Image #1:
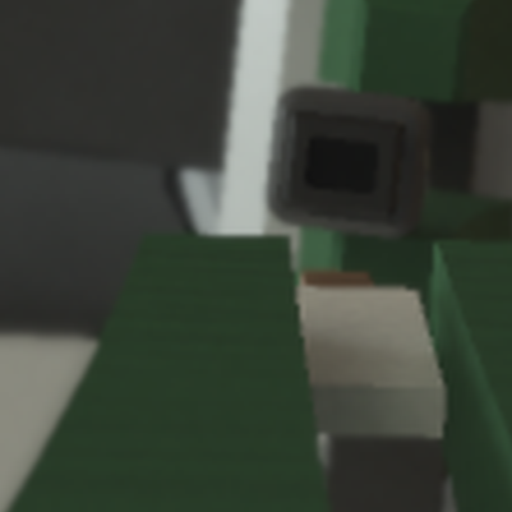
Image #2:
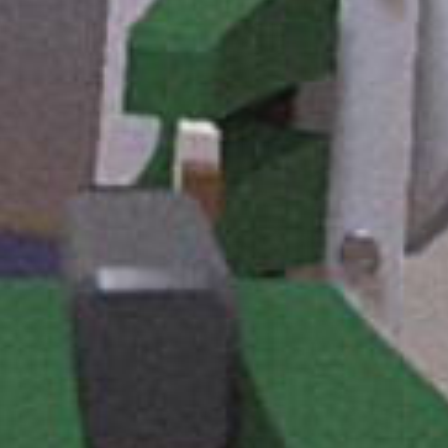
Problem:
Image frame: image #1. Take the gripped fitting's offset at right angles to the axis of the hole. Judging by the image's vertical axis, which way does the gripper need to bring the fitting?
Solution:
Up
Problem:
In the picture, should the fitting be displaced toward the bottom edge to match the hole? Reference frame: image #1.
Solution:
No
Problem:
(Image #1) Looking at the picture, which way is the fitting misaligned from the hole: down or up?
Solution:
Down
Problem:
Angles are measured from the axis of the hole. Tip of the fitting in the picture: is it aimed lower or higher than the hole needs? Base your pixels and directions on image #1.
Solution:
higher
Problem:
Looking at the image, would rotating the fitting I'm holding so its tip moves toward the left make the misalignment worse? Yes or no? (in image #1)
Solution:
Yes
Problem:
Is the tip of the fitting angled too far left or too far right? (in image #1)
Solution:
Too far left
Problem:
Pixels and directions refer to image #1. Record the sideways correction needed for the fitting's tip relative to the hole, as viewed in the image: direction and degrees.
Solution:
Right, 6°
